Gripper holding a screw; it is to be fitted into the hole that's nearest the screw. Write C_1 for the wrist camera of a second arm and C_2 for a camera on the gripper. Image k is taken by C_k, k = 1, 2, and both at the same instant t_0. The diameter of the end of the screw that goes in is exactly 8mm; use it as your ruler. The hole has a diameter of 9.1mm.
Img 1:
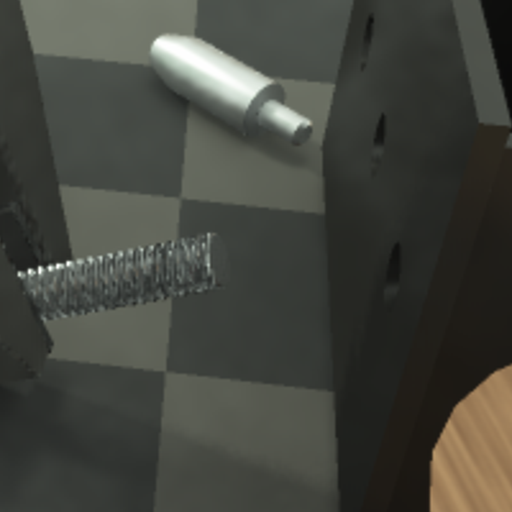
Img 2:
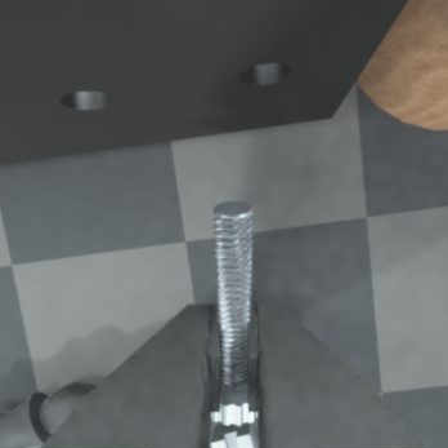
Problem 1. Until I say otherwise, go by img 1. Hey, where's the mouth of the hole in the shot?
(392, 278)
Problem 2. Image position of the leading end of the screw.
(220, 260)
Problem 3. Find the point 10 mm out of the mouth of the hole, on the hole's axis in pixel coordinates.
(312, 268)
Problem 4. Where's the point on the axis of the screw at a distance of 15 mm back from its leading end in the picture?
(118, 280)
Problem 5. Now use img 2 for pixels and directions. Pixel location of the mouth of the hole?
(265, 75)
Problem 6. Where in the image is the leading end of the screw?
(233, 207)
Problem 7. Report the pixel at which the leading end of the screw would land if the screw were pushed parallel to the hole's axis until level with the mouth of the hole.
(219, 94)
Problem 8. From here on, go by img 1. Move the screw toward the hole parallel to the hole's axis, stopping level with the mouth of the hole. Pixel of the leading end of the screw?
(377, 278)
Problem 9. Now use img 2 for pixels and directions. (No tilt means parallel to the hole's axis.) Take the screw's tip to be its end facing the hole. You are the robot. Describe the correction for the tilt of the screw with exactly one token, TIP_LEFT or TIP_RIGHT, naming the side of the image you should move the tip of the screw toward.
TIP_LEFT
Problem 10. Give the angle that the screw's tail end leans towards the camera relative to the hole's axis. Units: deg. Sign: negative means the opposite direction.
-26
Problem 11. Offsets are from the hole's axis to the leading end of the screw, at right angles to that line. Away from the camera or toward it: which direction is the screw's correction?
Toward the camera.
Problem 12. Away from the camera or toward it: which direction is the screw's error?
Away from the camera.
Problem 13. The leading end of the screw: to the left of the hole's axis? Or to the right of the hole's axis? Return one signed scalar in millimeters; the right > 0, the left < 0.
-9
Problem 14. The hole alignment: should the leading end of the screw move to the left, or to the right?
right
